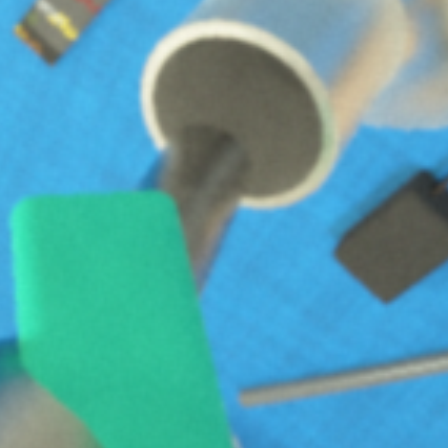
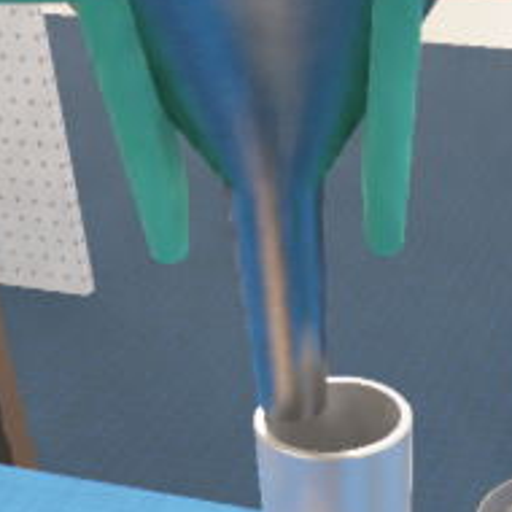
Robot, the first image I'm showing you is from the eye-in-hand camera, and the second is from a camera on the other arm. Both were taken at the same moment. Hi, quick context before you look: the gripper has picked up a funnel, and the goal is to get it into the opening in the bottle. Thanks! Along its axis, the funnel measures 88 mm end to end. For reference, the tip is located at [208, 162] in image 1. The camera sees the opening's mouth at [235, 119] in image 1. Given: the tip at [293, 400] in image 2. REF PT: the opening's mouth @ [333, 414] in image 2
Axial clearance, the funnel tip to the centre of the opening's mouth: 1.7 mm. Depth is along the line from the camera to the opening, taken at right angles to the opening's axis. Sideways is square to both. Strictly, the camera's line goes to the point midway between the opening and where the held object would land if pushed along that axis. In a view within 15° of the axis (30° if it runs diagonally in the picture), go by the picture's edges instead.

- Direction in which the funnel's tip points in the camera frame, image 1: [0.38, -0.46, 0.80]
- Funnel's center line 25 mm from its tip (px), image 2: [282, 273]
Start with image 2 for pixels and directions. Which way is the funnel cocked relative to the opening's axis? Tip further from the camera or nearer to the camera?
Further
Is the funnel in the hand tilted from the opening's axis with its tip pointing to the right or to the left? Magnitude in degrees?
0 degrees
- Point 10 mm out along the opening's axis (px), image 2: [330, 363]
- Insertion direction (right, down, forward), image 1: [0.50, -0.43, 0.76]
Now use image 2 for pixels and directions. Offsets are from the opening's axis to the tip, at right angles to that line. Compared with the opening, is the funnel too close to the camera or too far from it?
Too far
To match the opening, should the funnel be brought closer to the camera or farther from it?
Closer
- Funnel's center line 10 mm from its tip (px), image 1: [183, 207]
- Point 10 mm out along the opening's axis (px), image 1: [202, 159]
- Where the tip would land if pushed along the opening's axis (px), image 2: [294, 409]
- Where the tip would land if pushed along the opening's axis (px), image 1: [213, 156]
